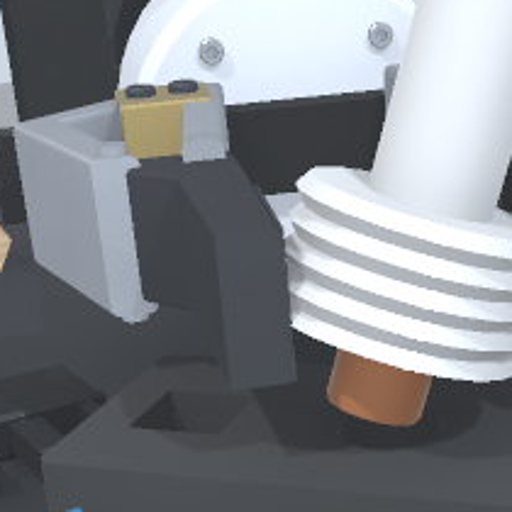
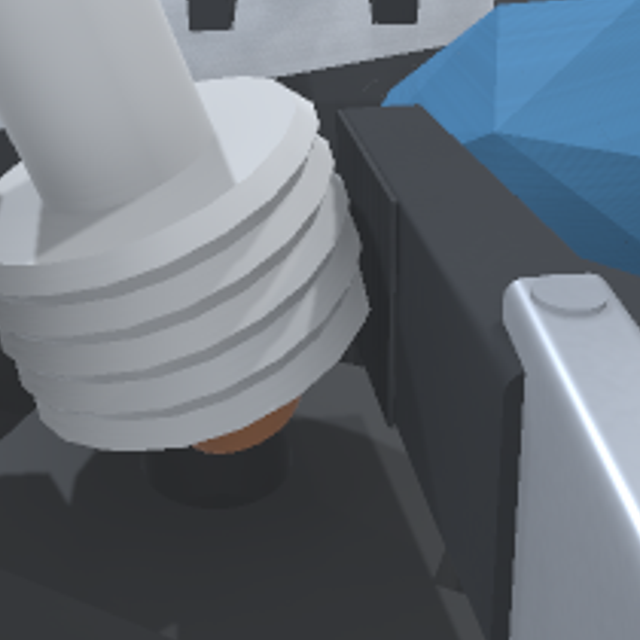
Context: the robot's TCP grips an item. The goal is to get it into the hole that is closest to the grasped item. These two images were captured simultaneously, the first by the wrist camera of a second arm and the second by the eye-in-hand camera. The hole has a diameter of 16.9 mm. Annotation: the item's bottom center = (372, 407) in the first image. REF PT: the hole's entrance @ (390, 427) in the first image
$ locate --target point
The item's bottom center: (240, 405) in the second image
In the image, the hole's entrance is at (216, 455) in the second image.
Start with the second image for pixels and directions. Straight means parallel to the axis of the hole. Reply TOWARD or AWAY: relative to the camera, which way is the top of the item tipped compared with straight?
TOWARD
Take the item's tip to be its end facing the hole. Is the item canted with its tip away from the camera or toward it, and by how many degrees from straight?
Tip away from the camera, 3°
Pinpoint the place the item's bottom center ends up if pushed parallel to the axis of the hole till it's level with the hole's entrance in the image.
(242, 440)
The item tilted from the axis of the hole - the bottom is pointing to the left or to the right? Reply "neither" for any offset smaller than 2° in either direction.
Right
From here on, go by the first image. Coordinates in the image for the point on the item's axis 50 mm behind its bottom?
(463, 82)
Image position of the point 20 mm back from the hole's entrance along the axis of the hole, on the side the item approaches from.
(383, 305)
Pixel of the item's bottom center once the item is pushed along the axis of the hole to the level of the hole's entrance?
(374, 435)
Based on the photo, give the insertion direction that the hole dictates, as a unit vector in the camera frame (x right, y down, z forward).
[0.06, 0.89, 0.45]
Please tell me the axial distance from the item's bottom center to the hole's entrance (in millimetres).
5 mm
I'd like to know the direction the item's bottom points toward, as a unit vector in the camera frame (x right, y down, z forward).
[-0.26, 0.90, 0.34]
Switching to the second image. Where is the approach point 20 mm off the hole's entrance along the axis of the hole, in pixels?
(209, 295)
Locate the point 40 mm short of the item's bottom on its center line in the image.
(97, 96)
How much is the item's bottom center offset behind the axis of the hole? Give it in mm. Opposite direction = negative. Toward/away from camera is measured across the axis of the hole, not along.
2
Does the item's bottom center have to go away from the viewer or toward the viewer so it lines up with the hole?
Toward
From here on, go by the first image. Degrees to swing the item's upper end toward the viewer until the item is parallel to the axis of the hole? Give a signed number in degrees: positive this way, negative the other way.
6
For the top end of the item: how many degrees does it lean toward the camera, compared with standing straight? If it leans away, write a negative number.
-6°
